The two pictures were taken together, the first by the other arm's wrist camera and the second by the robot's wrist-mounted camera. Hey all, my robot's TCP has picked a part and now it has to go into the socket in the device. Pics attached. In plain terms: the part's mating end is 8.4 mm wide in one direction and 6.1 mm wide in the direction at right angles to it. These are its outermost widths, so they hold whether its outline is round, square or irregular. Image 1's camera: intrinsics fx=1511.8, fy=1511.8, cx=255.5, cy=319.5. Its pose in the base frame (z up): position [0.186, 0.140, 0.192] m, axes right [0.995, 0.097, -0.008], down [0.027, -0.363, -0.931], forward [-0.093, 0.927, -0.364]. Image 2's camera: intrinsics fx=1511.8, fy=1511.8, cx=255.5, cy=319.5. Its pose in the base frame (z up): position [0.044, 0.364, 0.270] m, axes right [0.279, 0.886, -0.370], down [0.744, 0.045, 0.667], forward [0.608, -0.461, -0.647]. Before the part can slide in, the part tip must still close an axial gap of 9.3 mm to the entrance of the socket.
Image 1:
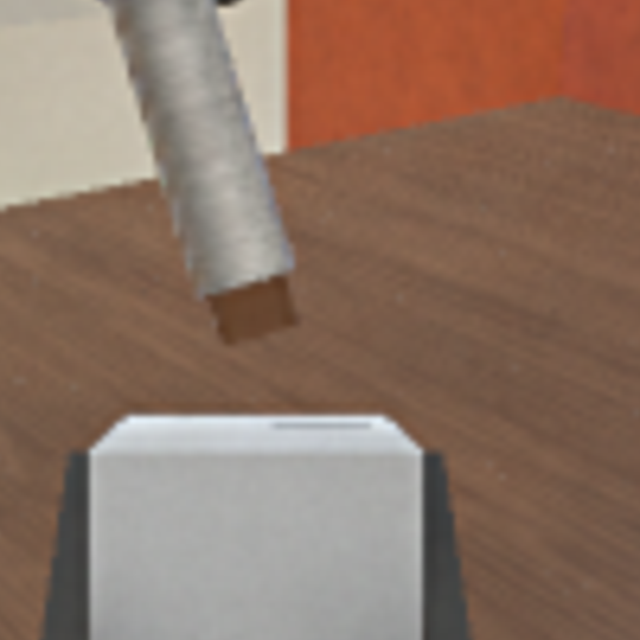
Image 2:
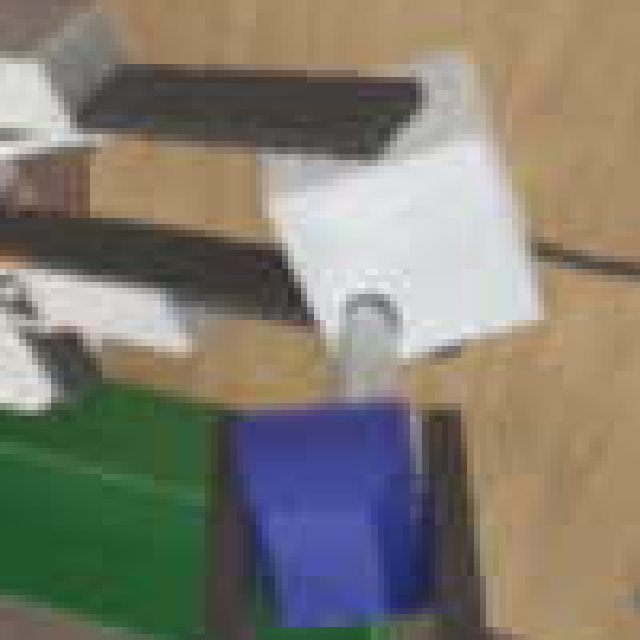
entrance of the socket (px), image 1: [322, 427]
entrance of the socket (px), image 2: [371, 321]
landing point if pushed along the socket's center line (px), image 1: [262, 425]
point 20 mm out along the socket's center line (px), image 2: [376, 415]
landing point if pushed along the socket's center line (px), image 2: [370, 284]
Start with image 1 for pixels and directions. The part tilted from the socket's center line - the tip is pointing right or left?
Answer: right
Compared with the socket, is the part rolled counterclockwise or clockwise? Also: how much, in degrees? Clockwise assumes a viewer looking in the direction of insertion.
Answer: 10° clockwise
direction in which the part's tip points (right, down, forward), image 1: [0.29, 0.96, 0.01]
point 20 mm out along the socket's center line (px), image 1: [322, 231]
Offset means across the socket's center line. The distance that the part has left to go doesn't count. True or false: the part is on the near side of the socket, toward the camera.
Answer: False
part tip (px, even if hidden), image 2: [372, 326]
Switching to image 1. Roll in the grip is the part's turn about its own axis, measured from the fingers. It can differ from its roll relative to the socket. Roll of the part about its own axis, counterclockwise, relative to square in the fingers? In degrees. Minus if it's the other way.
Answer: 7
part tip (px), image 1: [262, 335]
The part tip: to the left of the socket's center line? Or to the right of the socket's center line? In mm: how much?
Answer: 6.3 mm left
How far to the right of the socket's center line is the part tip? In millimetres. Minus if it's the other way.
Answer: -6.3
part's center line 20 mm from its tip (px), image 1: [205, 150]
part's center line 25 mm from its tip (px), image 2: [356, 405]
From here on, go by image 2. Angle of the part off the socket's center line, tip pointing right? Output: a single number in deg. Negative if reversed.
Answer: 5
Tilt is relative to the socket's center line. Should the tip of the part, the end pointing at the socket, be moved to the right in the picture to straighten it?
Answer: No
